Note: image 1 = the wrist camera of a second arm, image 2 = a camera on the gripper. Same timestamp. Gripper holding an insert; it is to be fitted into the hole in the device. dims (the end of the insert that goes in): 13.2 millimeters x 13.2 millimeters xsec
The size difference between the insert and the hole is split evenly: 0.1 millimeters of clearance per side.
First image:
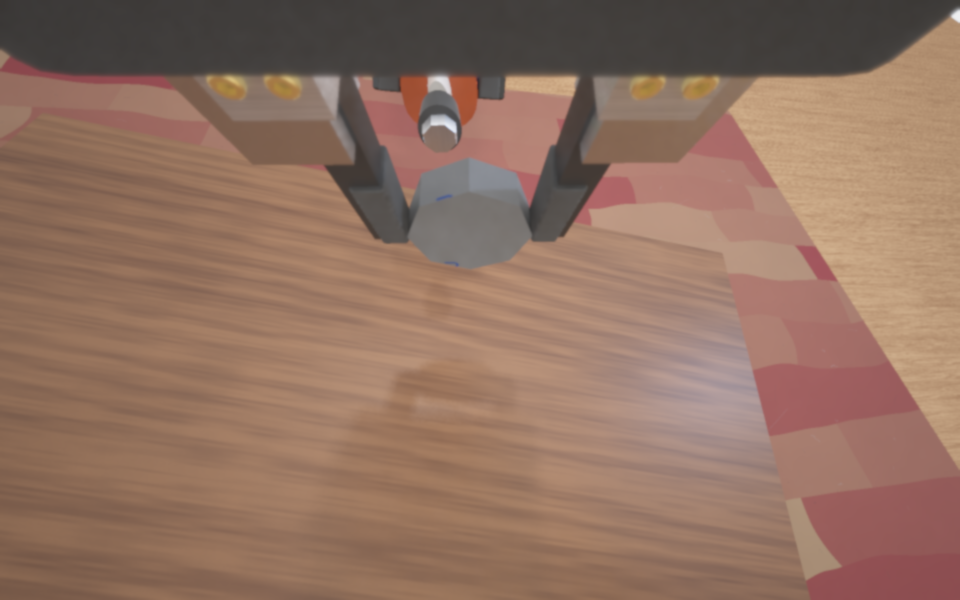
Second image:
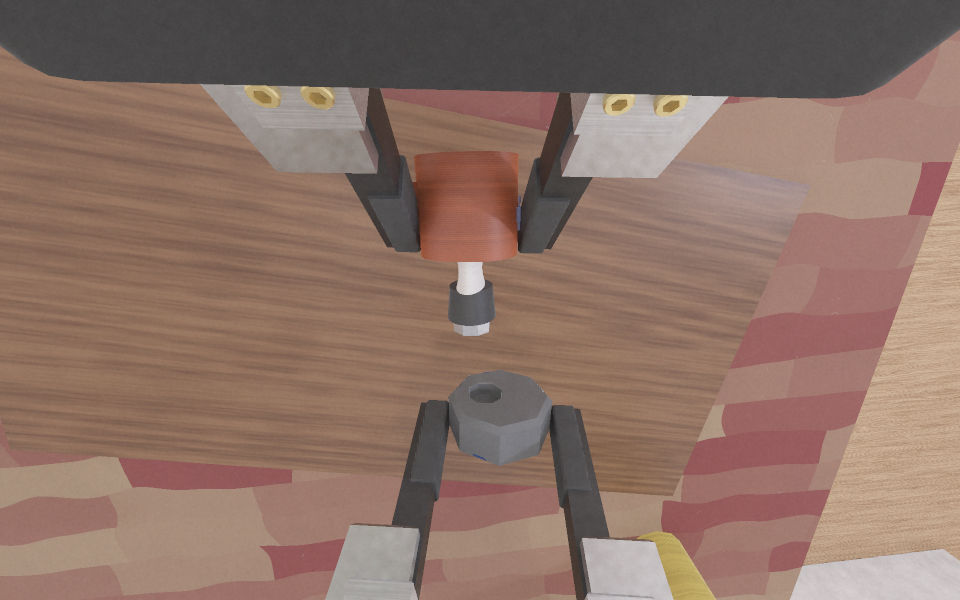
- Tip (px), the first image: (439, 139)
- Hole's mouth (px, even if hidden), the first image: (452, 203)
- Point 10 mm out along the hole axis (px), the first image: (453, 183)
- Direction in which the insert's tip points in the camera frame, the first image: [0.06, 0.88, -0.48]
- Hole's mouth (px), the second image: (485, 392)
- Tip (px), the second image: (472, 329)
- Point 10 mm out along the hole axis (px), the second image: (485, 371)
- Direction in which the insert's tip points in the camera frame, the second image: [0.02, 0.95, 0.31]
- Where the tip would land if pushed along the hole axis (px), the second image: (472, 396)
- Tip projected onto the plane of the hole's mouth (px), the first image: (437, 197)
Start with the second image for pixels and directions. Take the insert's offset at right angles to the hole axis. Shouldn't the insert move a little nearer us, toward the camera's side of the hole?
No
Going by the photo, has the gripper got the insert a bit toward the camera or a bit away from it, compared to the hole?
A bit toward the camera, 3.0 mm.
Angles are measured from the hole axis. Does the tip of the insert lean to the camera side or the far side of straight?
It leans to the camera side, by 3°.
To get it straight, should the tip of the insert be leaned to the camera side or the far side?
Lean it 3° to the far side.
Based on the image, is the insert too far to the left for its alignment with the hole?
Yes
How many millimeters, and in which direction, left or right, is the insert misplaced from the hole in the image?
5.4 mm, left
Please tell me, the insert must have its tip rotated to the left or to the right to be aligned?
To the left.
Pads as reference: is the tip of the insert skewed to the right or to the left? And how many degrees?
Right, 2°
